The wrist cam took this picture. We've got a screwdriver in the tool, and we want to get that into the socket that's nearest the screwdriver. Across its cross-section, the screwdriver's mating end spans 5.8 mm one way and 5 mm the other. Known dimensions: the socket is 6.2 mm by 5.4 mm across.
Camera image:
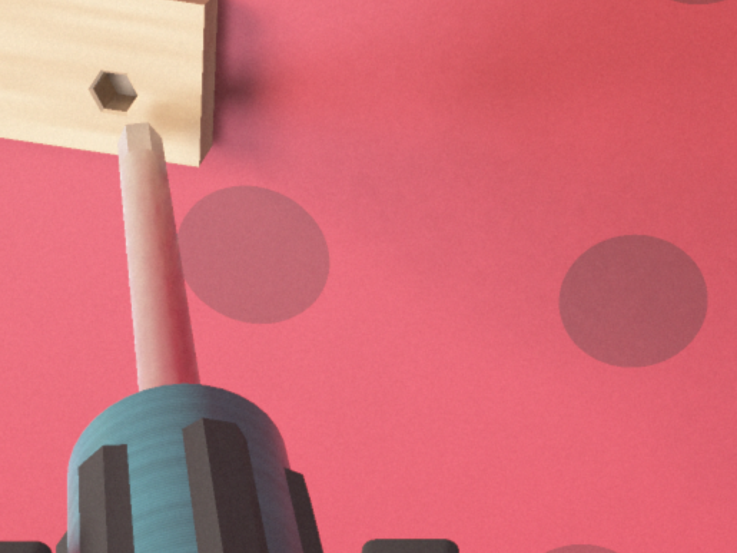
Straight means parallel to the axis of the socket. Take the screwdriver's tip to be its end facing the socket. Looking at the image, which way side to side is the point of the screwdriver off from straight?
Left
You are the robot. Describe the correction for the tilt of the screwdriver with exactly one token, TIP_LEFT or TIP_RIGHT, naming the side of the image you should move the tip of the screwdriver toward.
TIP_RIGHT
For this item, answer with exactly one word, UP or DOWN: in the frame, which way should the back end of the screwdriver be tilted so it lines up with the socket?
UP
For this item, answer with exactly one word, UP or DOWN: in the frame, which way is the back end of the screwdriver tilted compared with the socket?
DOWN
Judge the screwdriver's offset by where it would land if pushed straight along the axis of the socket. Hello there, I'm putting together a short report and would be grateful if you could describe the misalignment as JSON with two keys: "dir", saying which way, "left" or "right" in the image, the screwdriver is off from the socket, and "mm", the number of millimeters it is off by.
{"dir": "right", "mm": 5}
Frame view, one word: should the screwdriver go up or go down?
up
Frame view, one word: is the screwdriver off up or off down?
down
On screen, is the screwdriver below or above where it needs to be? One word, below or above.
below
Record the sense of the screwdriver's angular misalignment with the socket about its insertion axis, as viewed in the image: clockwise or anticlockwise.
anticlockwise
